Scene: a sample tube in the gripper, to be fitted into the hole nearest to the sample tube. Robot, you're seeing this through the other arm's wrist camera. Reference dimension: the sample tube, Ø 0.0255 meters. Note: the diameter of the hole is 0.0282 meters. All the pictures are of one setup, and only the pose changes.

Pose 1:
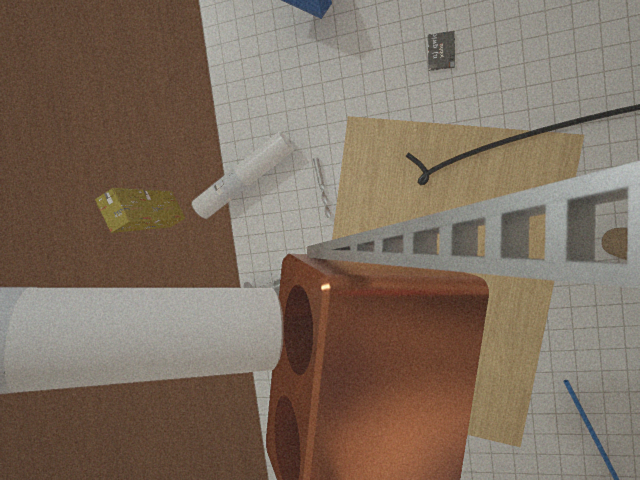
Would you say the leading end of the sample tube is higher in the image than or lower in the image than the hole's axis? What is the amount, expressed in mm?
0.6 mm higher
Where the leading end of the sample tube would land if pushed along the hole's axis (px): [294, 327]

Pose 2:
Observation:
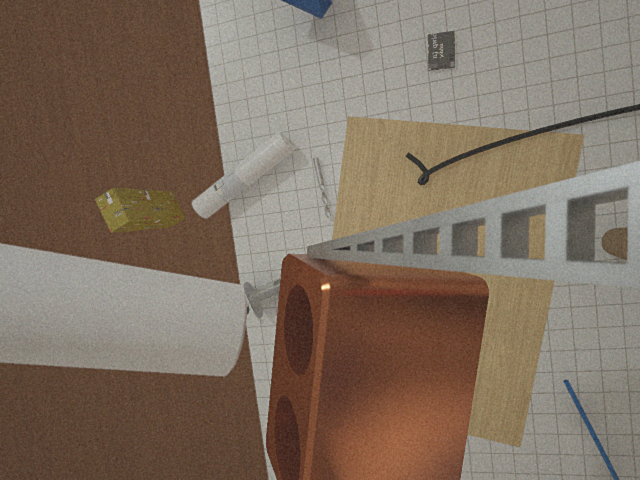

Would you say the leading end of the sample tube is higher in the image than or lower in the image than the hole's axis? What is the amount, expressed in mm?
0.7 mm higher
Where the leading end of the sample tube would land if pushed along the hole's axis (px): [302, 326]

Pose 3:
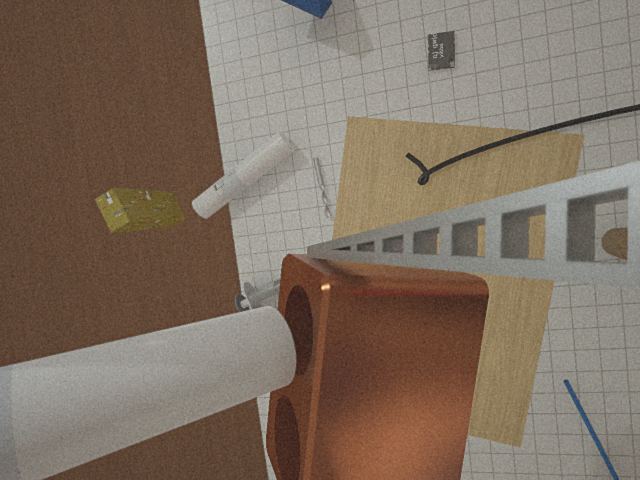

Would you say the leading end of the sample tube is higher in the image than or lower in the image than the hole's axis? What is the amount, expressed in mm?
4.5 mm lower
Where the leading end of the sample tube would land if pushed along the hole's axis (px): [293, 343]

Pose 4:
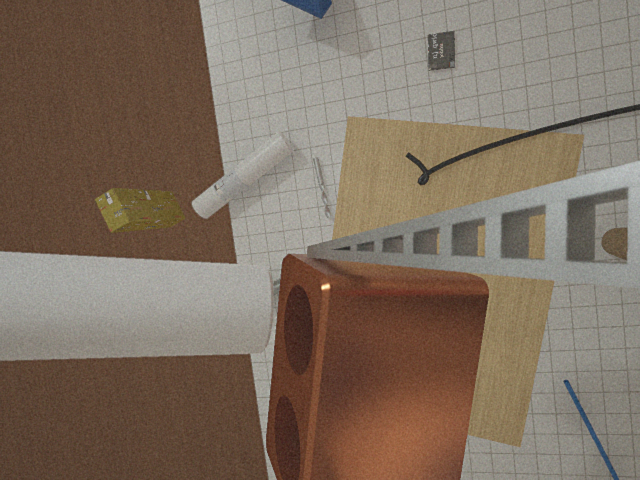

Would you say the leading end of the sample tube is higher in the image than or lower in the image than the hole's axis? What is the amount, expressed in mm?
6.4 mm higher
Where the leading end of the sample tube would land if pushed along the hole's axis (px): [302, 307]

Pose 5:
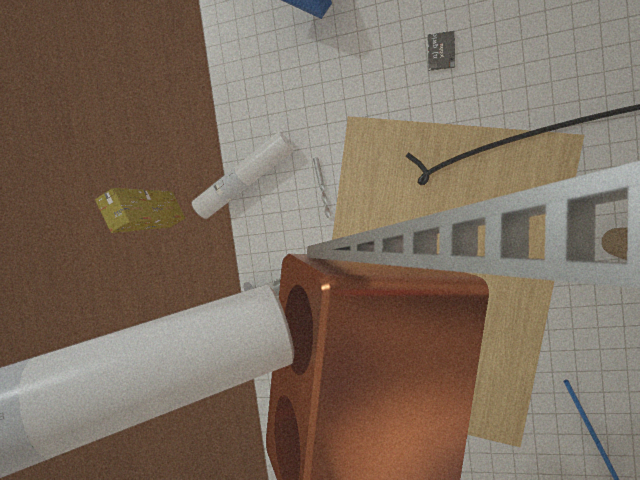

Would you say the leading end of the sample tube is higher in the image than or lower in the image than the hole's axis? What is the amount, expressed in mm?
2.1 mm higher
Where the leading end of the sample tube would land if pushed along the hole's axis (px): [297, 322]

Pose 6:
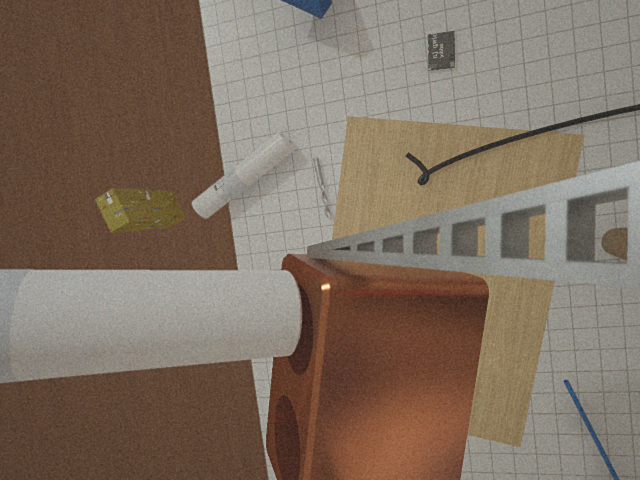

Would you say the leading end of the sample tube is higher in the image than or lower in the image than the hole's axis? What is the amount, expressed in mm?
5.2 mm higher
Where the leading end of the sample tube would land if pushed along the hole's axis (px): [301, 311]
